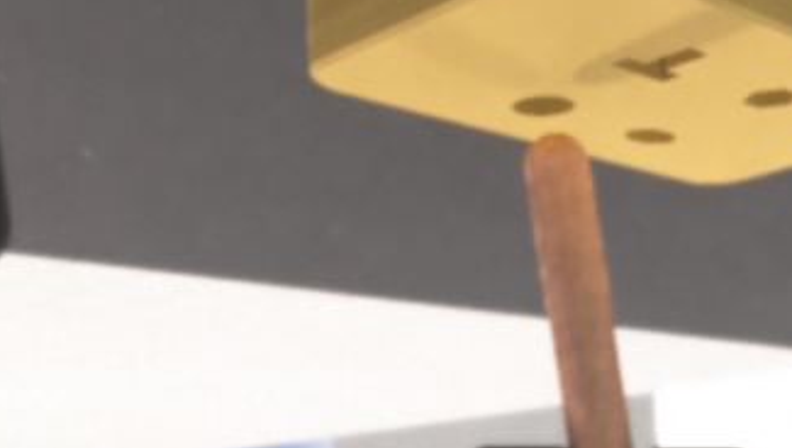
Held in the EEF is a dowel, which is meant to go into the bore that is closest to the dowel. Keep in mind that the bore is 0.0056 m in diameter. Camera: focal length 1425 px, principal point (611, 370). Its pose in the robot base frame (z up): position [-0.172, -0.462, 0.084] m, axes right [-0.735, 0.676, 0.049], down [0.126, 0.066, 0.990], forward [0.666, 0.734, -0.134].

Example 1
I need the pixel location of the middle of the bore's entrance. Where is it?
(543, 106)
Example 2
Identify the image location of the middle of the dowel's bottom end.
(552, 134)
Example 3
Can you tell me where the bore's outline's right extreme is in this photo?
(575, 105)
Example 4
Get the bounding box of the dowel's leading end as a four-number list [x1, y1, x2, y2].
[538, 129, 566, 138]
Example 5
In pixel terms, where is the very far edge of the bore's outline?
(544, 116)
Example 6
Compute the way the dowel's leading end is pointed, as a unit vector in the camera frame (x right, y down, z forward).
[-0.15, -0.98, 0.11]
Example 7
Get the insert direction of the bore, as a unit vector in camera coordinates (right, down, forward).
[-0.05, -0.99, 0.13]
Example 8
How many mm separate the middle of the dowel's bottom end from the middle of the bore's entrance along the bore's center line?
3.2 mm
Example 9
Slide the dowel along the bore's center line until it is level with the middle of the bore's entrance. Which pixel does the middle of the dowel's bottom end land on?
(550, 97)
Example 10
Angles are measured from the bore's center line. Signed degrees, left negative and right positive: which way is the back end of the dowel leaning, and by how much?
+6°
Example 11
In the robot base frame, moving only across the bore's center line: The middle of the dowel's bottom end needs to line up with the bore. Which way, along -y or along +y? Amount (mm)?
+y, 1.2 mm
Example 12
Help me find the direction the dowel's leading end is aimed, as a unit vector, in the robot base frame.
[0.06, -0.09, -0.99]
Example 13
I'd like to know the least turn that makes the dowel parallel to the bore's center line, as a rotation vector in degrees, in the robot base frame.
[5, 3, 0]
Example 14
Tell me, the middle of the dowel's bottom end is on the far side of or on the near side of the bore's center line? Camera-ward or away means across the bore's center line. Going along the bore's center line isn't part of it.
near side
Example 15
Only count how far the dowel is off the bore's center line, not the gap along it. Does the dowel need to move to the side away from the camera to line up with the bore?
Yes
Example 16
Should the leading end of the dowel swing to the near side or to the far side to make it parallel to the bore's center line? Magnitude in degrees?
far side, 1°
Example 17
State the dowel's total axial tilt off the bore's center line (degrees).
6°
